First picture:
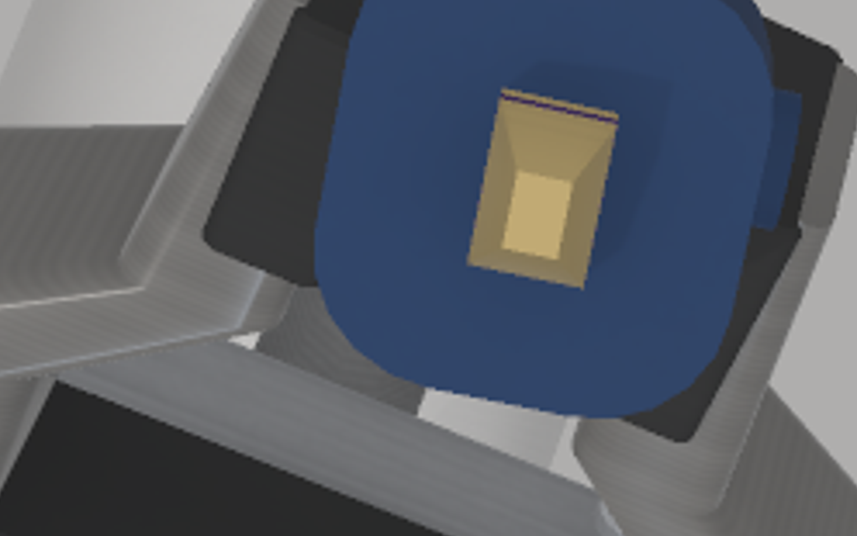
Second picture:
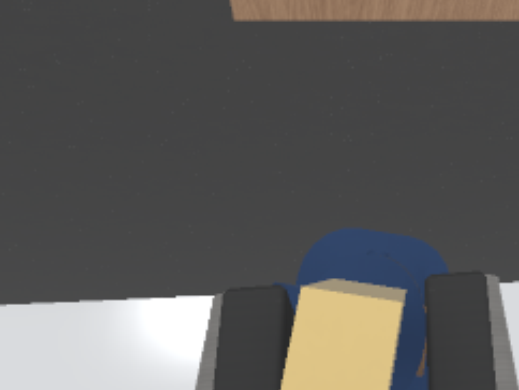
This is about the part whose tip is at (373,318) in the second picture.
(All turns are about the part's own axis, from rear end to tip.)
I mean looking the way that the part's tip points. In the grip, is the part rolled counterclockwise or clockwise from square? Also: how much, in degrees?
Clockwise, 12°
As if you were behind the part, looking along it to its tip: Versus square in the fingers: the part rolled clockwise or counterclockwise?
Clockwise
